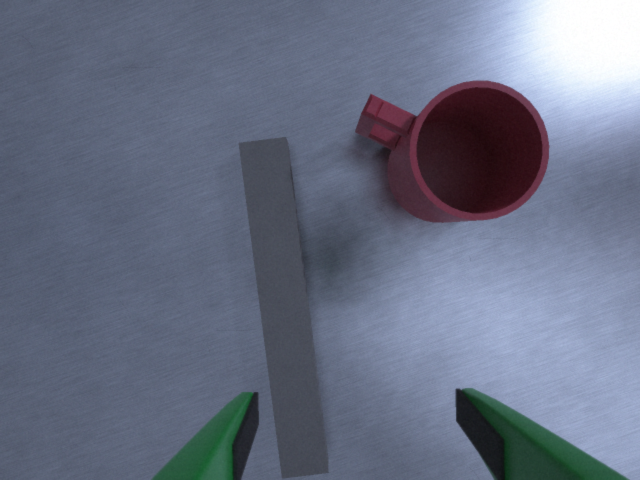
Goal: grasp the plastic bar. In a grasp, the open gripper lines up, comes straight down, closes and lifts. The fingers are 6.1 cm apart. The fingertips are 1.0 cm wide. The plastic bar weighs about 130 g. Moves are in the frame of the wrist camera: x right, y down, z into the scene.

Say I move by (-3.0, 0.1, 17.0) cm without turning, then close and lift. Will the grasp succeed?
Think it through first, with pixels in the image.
Open fingertips: (246, 320) and (337, 318)
Their height above the table: 1.0 cm
Way in: clear.
The fingers overlap it by 1.1 cm from their tips.
Width at the pads: 3.1 cm
Once gripped, the pads press on it about 5° from head-on.
Weight: about 130 g
Center of mass: (285, 306), 0.9 cm horizontally from the middle of where it's gripped
The pads can hold that.
Answer: Yes

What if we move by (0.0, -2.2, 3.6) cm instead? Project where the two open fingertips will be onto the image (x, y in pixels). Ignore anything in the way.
(270, 317) and (428, 314)

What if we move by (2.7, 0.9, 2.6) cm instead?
(342, 406) and (509, 403)
